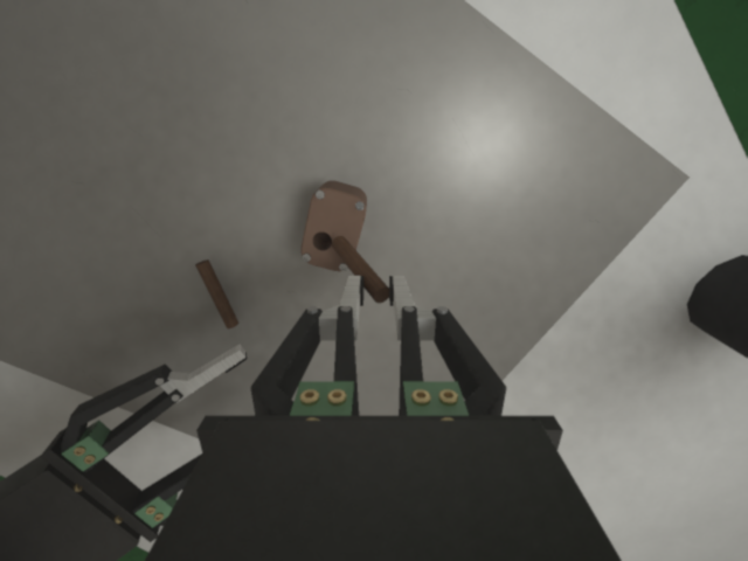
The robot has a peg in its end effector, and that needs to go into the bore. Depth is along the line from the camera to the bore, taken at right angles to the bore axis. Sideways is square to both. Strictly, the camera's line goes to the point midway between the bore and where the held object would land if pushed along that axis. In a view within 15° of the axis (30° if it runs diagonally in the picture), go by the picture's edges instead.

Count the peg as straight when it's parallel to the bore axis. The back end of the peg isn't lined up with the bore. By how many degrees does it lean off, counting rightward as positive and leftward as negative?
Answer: +32°
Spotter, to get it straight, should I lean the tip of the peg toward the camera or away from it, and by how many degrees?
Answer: Away from the camera, 3°
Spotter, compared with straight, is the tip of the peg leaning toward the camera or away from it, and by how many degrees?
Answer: Toward the camera, 3°
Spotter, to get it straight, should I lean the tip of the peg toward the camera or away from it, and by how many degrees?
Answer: Away from the camera, 3°
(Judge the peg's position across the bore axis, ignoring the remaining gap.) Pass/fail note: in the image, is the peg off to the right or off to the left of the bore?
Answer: Off to the right
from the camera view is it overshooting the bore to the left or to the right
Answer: to the right
